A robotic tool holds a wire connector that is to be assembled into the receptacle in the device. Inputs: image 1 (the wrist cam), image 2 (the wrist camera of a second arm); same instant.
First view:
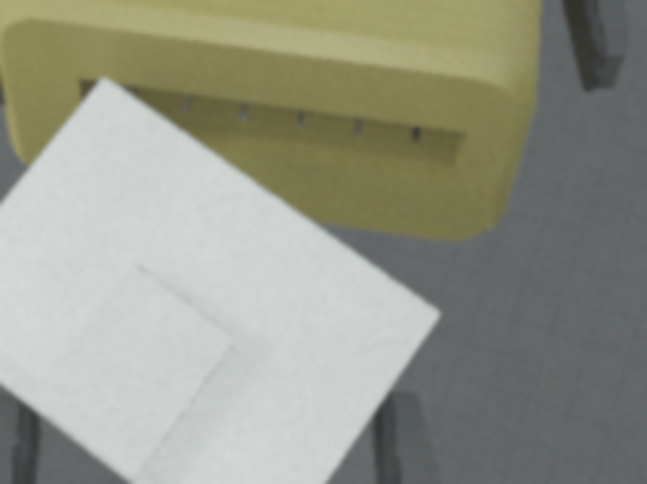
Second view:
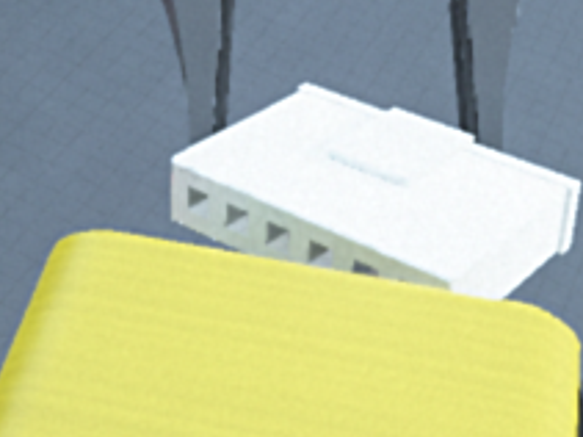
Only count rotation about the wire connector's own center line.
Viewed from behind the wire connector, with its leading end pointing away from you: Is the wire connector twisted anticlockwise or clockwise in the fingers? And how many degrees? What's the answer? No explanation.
3° anticlockwise
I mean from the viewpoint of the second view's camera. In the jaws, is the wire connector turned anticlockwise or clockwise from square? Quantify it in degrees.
3° clockwise
